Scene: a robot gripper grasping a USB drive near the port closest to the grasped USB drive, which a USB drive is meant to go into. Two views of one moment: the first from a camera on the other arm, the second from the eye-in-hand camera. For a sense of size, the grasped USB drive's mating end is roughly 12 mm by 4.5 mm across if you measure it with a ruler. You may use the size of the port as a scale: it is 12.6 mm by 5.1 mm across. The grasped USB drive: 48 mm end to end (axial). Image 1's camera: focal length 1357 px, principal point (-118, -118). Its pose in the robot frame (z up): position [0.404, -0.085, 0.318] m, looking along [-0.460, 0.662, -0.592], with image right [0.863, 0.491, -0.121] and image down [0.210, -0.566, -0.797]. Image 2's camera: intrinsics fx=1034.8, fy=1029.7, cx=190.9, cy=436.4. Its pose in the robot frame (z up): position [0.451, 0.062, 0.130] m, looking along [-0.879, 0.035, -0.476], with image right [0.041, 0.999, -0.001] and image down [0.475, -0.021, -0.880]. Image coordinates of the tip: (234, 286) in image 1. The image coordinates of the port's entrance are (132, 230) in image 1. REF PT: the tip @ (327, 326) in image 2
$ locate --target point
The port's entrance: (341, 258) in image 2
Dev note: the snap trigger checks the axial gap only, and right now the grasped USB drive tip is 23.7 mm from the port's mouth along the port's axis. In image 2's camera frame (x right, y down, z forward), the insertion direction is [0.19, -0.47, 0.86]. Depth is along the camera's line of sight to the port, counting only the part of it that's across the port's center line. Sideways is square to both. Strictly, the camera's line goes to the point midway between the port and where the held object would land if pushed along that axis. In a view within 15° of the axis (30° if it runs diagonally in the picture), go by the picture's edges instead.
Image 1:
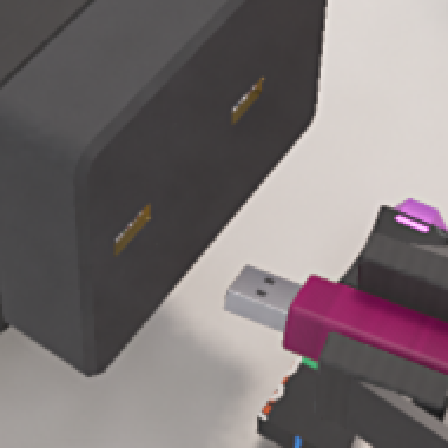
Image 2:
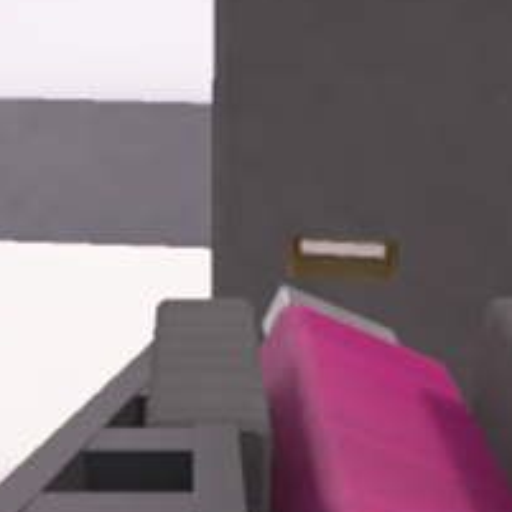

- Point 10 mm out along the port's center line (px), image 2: (335, 287)
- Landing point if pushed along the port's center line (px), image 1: (132, 227)
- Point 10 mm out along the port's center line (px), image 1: (174, 254)
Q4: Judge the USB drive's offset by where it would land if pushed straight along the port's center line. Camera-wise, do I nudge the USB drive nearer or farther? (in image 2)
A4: farther
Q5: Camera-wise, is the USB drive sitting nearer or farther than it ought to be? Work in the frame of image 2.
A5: nearer
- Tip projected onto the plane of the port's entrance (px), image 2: (342, 251)
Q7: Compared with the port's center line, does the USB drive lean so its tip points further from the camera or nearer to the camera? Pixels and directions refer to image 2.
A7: Further
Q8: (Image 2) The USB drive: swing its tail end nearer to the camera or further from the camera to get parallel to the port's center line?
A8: Further
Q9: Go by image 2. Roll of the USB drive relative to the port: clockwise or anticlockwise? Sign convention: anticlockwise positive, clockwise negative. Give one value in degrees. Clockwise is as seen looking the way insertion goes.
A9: -24
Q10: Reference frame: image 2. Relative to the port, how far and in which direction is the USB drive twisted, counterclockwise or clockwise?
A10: It's twisted 24° clockwise.
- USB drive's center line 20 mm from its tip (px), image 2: (357, 419)
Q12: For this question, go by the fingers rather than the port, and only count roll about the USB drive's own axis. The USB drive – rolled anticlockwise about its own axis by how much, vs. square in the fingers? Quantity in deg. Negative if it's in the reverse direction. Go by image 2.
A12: -24
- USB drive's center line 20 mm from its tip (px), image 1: (338, 325)
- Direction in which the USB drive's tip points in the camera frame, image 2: [0.00, -0.46, 0.89]
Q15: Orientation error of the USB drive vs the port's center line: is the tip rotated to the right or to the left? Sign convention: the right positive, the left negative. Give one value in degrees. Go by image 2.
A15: -11
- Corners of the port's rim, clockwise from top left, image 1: (149, 202), (149, 218), (114, 258), (114, 242)
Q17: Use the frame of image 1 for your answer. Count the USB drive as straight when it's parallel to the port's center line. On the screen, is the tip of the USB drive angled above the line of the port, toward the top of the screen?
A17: No
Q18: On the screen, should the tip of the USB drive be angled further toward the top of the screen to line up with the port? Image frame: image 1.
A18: Yes
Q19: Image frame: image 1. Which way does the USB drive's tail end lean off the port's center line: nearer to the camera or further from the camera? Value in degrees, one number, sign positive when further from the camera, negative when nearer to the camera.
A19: 5
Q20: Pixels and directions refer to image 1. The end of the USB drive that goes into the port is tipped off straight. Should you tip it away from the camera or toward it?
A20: away
